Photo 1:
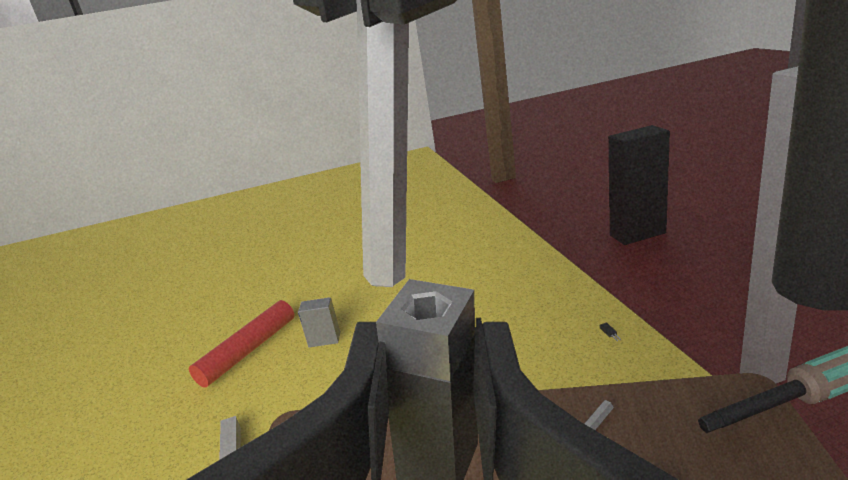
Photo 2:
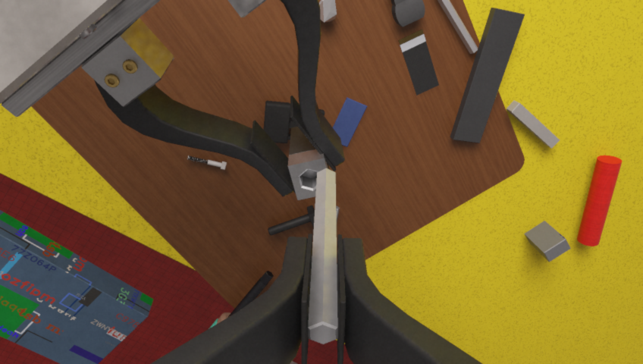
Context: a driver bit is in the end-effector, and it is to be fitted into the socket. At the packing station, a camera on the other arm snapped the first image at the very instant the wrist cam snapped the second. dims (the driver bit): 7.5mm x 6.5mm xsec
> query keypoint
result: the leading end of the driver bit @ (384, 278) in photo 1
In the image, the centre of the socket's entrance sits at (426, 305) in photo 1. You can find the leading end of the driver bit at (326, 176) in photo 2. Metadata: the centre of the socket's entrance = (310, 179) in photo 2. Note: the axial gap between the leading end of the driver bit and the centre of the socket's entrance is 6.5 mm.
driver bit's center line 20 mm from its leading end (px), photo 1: (383, 171)
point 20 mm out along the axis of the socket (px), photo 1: (419, 205)
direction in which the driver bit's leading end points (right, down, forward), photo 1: [-0.03, 0.90, 0.44]
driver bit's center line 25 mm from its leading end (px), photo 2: (325, 218)
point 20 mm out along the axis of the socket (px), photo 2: (311, 206)
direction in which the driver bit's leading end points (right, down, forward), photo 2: [0.01, -0.53, 0.85]
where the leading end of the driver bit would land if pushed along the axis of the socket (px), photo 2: (325, 168)
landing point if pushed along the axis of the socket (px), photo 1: (387, 308)

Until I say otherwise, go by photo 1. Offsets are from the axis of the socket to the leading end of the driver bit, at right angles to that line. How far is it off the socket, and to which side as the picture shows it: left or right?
7.2 mm to the left

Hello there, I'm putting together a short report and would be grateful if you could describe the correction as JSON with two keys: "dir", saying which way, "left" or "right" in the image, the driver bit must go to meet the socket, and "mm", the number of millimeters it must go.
{"dir": "right", "mm": 7.2}

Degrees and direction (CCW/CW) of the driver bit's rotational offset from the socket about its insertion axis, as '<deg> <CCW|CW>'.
11 CW

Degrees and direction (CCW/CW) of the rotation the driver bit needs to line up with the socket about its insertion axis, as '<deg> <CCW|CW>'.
11 CCW

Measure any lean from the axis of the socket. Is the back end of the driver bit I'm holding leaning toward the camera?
No.

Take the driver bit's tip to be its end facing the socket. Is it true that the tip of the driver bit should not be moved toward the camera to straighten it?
Yes

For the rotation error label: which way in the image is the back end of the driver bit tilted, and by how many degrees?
Right, 5°

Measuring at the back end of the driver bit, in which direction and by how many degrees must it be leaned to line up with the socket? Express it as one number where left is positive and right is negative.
+5°

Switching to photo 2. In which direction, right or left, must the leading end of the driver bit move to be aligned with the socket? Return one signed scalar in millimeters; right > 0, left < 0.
-5.8

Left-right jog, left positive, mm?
5.8 mm
